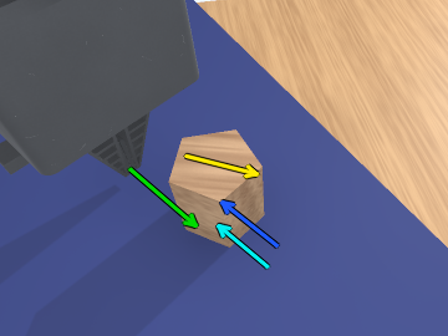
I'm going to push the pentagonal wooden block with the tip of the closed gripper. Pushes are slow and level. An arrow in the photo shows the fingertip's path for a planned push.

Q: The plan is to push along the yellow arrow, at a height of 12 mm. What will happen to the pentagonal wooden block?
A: It slides, and turns clockwise by about 55° (seen from above).
